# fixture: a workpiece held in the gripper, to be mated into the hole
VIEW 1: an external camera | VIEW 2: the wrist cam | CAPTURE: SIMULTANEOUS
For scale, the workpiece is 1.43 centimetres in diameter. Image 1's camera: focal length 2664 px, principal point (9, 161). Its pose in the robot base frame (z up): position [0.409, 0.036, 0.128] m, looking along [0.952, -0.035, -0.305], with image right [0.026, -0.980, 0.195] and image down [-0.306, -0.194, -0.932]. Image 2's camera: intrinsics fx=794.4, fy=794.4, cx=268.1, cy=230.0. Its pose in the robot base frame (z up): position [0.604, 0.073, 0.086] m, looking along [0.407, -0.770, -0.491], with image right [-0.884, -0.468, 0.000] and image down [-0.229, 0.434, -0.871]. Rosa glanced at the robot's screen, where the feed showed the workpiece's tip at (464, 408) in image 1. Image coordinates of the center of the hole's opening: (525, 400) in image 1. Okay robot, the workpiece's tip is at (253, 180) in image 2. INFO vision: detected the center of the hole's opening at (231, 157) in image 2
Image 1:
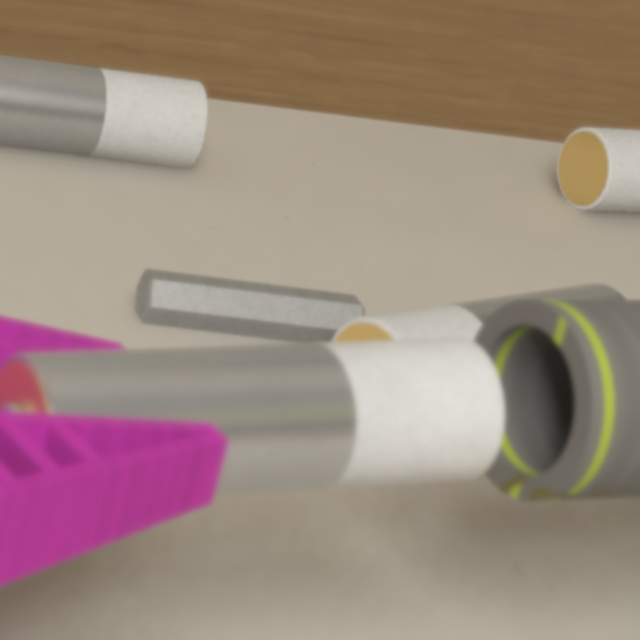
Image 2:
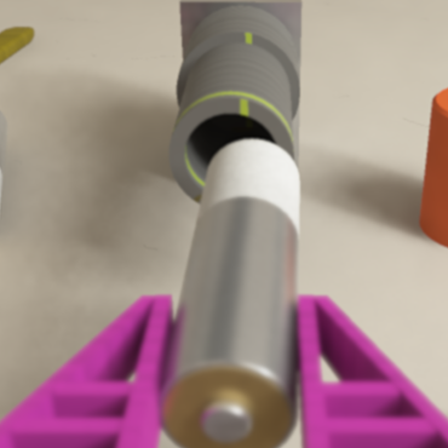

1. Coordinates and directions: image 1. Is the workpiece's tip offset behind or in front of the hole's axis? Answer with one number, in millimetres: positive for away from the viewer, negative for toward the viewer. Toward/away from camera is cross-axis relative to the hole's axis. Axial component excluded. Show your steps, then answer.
Image 1: tip at (464, 408), hole at (525, 400)
Image 2: tip at (253, 180), hole at (231, 157)
Let g be the gap along the axis, d the offset away from image 1's camera, and s the offset downward in image 1
s ≈ 0.8 mm
In image 1 it looks 6.0 mm out along the axis: 0.77 g + 0.63 d = 6.0
In image 2 it looks 3.7 mm across the axis (right is positive): -0.84 d + 0.55 s = 3.7
Solving: g = 11.0 mm, d = -3.9 mm
So: -3.9
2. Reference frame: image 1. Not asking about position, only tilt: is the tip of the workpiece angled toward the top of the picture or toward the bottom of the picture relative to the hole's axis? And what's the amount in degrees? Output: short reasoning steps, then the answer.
Tip at (464, 408)
20 mm back along its center line: (294, 416)
If it were straight, that would be at (300, 411)
The difference has a component of 5.2 px toward the bottom of the picture
At about 10.32 px/mm, that's 5.2 / 10.32 = 0.5 mm
Its tail end leans asin(0.5 / 20) = 1° that way, so its tip points toward the top of the picture
So: 1° up
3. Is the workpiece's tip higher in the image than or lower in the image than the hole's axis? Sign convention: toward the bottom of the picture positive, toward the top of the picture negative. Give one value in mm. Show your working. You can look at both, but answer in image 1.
Tip at (464, 408), hole at (525, 400)
Gap along the axis ≈ 10.9 mm
Pushed straight in, it lands at (550, 407)
Its miss has a component of 7.4 px toward the bottom of the picture
Scale that way ≈ 9.72 px/mm
Offset = 7.4 / 9.72 = 0.8 mm
So: 0.8
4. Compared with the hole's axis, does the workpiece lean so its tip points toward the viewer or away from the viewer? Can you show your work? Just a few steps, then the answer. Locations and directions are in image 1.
Tip at (464, 408)
20 mm back along its center line: (294, 416)
If it were straight, that would be at (300, 411)
The difference has a component of 5.8 px away from the viewer
At about 5.85 px/mm, that's 5.8 / 5.85 = 1.0 mm
Its tail end leans asin(1.0 / 20) = 3° that way, so its tip points toward the viewer
So: toward
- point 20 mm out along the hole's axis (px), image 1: (368, 402)
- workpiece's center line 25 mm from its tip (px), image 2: (242, 274)
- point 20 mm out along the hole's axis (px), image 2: (225, 214)
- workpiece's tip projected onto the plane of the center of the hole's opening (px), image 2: (254, 151)
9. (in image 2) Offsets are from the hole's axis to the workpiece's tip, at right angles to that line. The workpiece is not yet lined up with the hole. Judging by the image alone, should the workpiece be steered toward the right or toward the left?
Toward the left
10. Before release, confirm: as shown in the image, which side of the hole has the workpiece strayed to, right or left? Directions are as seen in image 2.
Right
